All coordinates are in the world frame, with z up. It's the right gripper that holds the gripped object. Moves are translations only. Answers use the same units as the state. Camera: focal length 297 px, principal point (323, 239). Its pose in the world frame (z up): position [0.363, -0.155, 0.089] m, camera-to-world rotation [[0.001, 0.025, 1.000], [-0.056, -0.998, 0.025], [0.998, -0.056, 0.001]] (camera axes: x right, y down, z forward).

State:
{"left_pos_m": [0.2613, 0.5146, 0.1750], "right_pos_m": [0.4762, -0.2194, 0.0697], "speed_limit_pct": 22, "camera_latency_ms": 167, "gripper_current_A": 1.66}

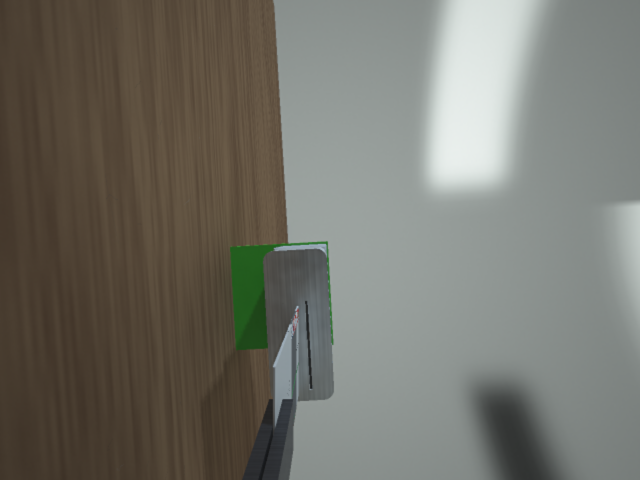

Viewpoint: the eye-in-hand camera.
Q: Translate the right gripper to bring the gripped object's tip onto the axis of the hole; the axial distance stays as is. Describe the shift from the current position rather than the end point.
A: [-0.0001, 0.0018, 0.0067]
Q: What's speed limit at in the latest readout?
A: 22%
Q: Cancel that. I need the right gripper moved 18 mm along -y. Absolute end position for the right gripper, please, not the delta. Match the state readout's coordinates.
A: [0.4762, -0.2374, 0.0697]
